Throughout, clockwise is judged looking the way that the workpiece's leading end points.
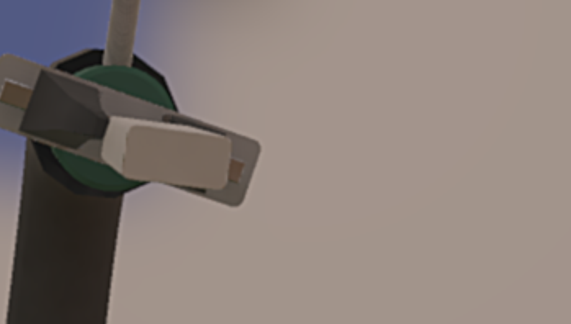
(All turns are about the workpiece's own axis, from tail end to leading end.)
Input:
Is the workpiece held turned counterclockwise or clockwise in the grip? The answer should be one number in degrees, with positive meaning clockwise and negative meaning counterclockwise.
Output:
11
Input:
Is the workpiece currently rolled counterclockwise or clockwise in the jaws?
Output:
clockwise
